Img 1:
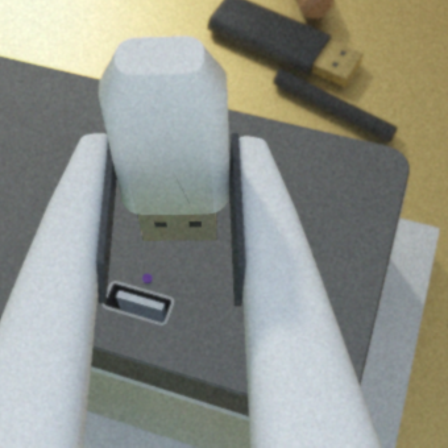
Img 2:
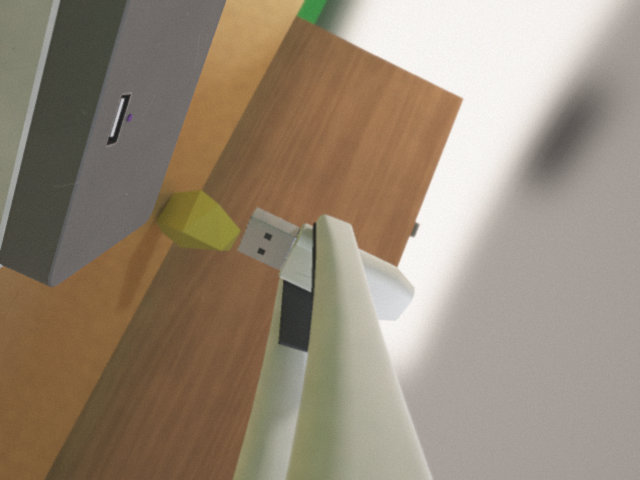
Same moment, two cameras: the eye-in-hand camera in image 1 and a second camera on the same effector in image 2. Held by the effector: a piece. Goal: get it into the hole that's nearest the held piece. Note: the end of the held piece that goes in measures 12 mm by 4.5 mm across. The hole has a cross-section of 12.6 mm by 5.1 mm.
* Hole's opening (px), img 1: (138, 302)
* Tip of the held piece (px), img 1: (180, 228)
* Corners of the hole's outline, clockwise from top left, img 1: (113, 282), (172, 300), (163, 323), (103, 305)
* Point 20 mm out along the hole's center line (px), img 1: (125, 258)
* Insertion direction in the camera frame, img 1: [0.07, 0.55, 0.83]
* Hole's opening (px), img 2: (118, 119)
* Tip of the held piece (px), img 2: (246, 228)
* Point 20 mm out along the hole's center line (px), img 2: (196, 156)
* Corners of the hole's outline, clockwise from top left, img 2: (121, 95), (131, 93), (116, 142), (105, 145)
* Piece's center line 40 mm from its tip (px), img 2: (390, 297)
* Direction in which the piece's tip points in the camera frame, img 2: [-0.90, -0.43, -0.06]
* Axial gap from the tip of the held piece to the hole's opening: 37.6 mm
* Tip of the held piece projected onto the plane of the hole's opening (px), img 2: (105, 163)
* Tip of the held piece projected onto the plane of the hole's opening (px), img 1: (193, 318)
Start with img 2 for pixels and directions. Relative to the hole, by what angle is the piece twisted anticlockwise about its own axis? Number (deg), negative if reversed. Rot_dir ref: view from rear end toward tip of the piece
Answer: +18
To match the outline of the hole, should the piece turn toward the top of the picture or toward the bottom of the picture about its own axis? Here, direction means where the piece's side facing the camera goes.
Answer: Up
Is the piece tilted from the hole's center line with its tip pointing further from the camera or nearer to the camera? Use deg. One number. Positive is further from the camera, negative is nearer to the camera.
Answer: -1
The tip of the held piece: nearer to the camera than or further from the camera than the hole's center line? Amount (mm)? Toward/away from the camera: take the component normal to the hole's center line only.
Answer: Further, 4.1 mm
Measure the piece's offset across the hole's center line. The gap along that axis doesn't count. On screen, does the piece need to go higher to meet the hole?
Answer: Yes
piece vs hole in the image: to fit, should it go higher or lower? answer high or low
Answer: high
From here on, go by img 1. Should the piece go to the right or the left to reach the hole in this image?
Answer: The left
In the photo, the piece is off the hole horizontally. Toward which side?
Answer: The right side
